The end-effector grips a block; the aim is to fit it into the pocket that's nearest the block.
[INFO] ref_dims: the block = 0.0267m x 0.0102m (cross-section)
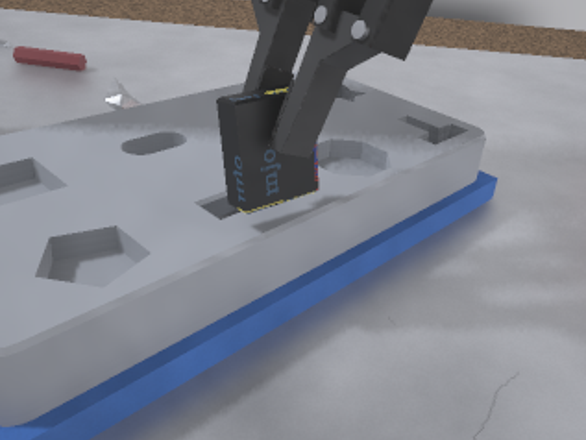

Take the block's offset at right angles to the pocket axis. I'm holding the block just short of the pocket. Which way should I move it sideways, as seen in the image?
Left.
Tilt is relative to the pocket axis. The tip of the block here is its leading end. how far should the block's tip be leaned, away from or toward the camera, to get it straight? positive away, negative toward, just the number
+8°
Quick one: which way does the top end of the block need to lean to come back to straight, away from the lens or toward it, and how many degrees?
Toward the lens, 8°
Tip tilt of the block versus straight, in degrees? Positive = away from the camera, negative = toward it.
-8°
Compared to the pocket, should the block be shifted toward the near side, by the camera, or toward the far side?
Toward the far side, 15 mm.
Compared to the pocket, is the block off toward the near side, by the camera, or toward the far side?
Toward the near side, 15 mm.
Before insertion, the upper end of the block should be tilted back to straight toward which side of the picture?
Right
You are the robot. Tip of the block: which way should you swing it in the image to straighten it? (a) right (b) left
b
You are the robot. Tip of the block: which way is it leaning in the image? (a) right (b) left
a
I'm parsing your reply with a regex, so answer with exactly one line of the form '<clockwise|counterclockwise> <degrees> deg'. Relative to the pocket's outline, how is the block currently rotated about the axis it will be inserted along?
clockwise 8 deg
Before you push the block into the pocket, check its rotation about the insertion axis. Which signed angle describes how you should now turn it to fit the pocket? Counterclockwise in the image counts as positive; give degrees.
+8°
